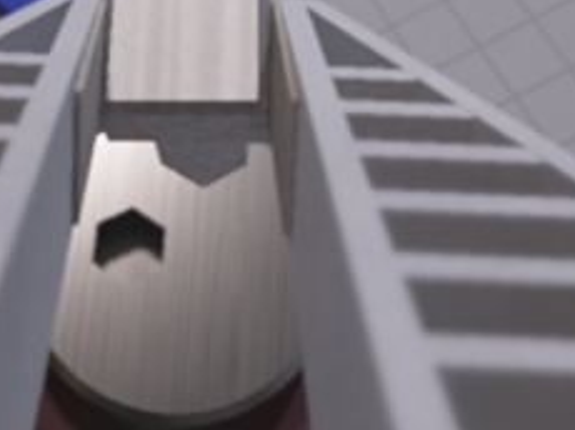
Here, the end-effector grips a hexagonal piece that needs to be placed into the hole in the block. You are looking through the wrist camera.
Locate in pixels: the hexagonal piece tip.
(204, 141)
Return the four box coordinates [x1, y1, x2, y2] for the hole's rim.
[91, 207, 166, 283]
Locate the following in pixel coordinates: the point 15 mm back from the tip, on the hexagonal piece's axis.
(194, 85)
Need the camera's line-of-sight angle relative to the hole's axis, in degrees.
17 degrees
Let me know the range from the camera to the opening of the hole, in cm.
20.8 cm
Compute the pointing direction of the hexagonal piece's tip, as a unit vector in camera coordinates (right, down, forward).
[0.10, 0.50, 0.86]
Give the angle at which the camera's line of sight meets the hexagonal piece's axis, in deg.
22 degrees
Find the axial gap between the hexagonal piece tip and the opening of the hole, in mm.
64.2 mm
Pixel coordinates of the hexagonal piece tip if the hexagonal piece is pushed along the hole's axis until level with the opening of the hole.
(192, 296)
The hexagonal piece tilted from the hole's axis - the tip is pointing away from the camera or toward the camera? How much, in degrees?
0 degrees
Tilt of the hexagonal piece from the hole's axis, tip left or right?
right
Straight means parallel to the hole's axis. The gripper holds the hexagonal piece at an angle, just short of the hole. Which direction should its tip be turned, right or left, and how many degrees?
Left, 6 degrees
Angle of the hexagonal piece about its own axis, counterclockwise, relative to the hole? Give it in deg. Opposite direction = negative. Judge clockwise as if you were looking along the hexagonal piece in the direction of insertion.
+2
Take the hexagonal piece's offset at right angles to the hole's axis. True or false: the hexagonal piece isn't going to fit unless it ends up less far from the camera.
False
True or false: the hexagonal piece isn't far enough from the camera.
True
